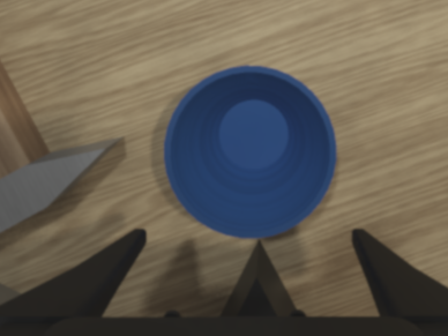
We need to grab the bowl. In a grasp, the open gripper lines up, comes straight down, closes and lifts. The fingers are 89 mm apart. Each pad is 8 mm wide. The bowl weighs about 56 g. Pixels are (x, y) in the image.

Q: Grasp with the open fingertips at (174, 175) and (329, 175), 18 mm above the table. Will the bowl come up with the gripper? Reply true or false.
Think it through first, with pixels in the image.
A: Way in: clear.
The fingers overlap it by 21 mm from their tips.
Width at the pads: 80 mm
Once gripped, the pads press on it about 20° from head-on.
Weight: about 56 g
Center of mass: (252, 140), 20 mm horizontally from the middle of where it's gripped
The pads can hold that.
Answer: true
